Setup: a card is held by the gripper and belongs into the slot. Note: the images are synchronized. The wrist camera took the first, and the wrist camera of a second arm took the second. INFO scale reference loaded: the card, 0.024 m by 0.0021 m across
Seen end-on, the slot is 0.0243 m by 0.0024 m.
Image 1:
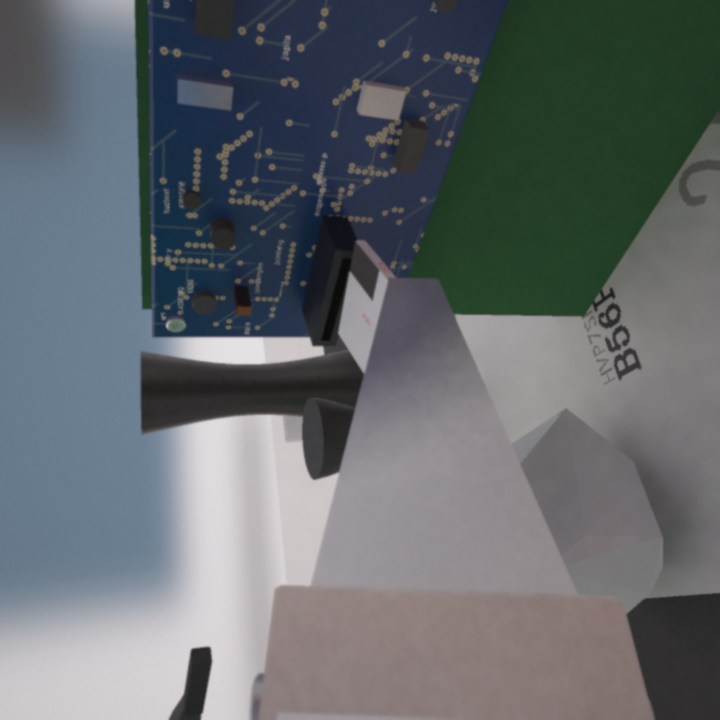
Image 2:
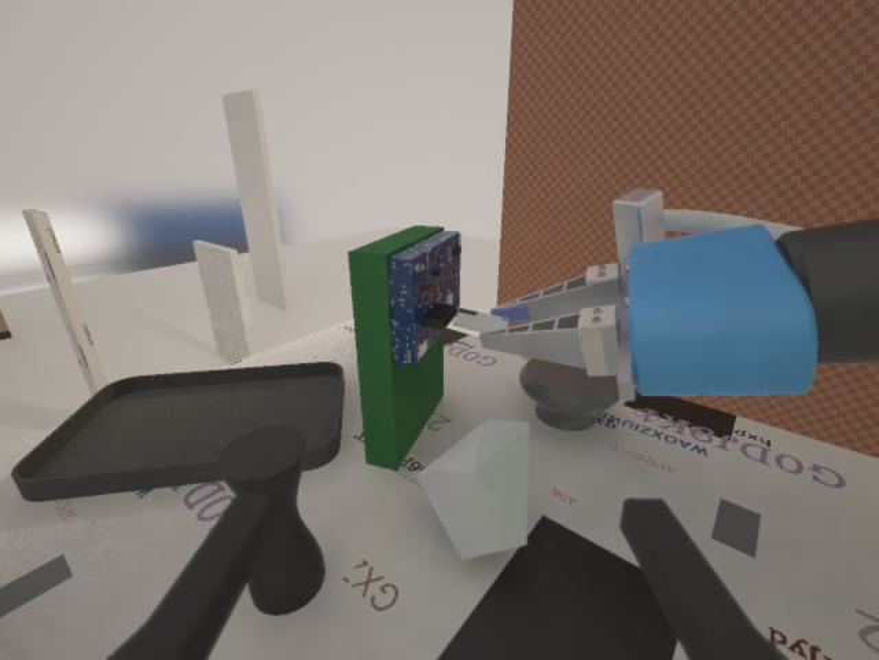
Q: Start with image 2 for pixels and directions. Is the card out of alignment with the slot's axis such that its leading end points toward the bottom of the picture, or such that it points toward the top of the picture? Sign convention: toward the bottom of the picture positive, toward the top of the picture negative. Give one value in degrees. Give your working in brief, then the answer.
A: Leading end at (456, 316)
30 mm back along its center line: (504, 327)
If it were straight, that would be at (504, 321)
The difference has a component of 5.3 px toward the bottom of the picture
At about 1.65 px/mm, that's 5.3 / 1.65 = 3.2 mm
Its back end leans asin(3.2 / 30) = 6° that way, so its leading end points toward the top of the picture
So: -6
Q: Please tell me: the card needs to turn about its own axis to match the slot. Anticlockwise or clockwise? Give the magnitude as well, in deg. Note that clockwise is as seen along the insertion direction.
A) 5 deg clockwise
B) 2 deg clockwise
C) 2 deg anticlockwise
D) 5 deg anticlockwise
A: B
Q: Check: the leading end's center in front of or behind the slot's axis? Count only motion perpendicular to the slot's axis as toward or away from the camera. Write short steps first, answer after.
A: Image 2: leading end at (456, 316), slot at (450, 316)
Image 1: leading end at (350, 288), slot at (335, 302)
Let g be the gap along the axis, d the offset away from image 2's camera, and s the offset downward in image 2
s ≈ -0.7 mm
In image 2 it looks 4.0 mm out along the axis: 0.96 g + 0.27 d = 4.0
In image 1 it looks 3.9 mm across the axis (right is positive): 0.74 d + 0.67 s = 3.9
Solving: g = 2.5 mm, d = 5.9 mm
So: Behind
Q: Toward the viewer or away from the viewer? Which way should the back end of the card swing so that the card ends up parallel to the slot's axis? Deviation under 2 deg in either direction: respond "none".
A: Toward
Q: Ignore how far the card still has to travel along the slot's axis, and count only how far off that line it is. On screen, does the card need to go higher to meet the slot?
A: No
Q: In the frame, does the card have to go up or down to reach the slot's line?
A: It has to go down in the frame.
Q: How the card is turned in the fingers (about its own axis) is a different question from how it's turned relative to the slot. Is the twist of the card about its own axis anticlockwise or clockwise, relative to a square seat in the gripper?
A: Clockwise
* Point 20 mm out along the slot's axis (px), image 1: (357, 364)
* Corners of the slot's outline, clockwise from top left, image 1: (342, 257), (353, 258), (330, 340), (320, 340)
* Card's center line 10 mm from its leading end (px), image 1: (369, 315)
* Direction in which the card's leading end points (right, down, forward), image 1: [-0.41, -0.63, 0.66]
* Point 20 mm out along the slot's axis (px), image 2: (482, 320)
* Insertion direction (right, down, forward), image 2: [-0.95, -0.12, 0.29]
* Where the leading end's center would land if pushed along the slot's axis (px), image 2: (452, 315)
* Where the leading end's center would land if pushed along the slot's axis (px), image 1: (347, 282)
